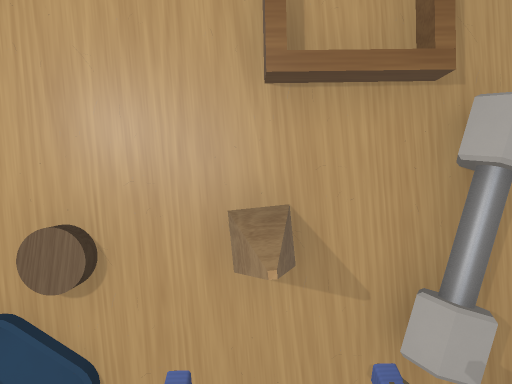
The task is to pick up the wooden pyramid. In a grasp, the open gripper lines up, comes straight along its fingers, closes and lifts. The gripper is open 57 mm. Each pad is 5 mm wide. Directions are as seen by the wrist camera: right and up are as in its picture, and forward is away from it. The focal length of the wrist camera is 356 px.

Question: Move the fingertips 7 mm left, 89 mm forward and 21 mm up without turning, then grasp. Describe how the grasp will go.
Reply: It's held firmly, and lifts cleanly.

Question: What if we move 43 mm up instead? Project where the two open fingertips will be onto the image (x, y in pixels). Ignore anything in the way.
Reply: (191, 241) and (371, 237)

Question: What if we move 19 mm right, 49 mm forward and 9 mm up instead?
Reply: (253, 300) and (378, 297)

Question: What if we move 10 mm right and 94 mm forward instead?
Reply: (239, 293) and (336, 290)

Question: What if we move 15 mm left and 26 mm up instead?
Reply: (143, 295) and (323, 290)
